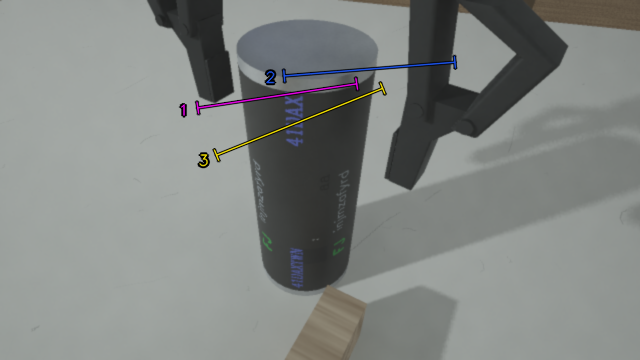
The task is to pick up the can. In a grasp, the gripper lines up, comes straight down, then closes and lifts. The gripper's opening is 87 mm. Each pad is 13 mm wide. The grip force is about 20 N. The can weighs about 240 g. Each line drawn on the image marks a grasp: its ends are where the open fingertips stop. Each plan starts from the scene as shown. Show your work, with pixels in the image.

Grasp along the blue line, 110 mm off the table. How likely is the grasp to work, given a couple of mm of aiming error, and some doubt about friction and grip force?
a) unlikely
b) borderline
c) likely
Open fingertips: (284, 75) and (454, 62)
Way in: a finger hits the can at (281, 28).
Answer: a

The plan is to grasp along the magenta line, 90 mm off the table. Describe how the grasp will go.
Open fingertips: (197, 107) and (356, 83)
Way in: clear.
Between the pads: nothing. They close 9 mm to the side of it.
Answer: The fingers miss it, and close on air.
